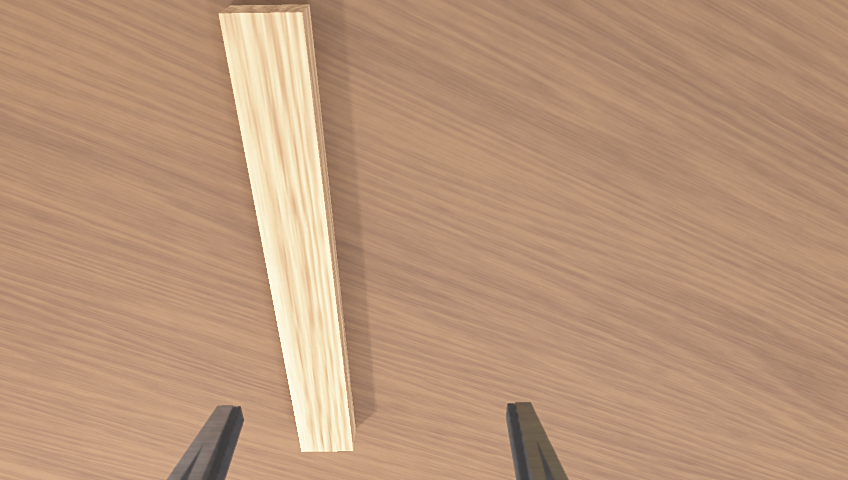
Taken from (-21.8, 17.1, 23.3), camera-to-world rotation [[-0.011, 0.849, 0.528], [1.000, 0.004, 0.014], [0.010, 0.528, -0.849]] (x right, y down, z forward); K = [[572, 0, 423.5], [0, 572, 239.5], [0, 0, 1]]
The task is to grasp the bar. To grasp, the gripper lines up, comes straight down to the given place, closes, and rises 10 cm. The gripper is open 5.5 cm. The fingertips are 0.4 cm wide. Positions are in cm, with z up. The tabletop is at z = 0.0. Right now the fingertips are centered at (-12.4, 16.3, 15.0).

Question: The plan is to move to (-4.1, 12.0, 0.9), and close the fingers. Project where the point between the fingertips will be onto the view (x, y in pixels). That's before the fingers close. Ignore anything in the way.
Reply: (312, 303)

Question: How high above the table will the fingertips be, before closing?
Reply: 0.9 cm

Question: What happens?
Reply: It's held firmly, and lifts cleanly.

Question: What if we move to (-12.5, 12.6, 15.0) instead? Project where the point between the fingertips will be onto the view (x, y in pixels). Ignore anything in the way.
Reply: (194, 407)

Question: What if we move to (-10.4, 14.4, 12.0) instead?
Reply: (313, 372)
